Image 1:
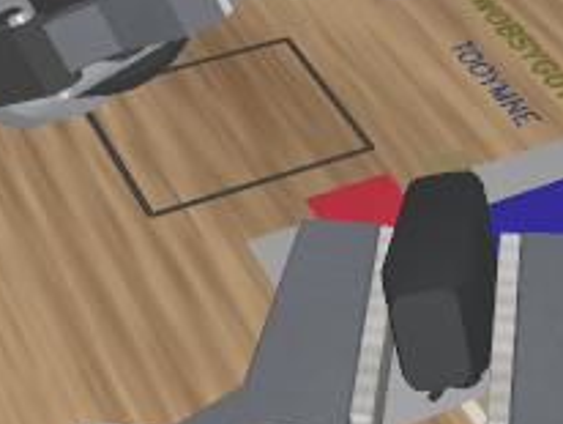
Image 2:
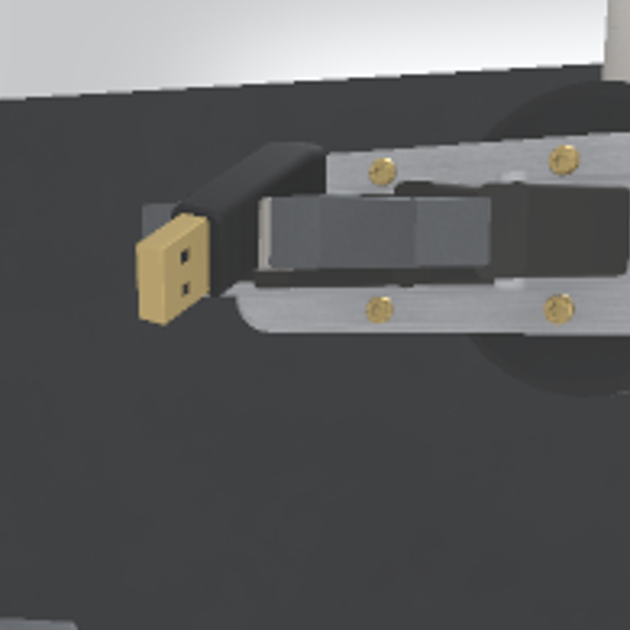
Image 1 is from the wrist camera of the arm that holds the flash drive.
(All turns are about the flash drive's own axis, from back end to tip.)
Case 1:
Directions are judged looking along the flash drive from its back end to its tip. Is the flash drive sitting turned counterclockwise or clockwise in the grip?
counterclockwise
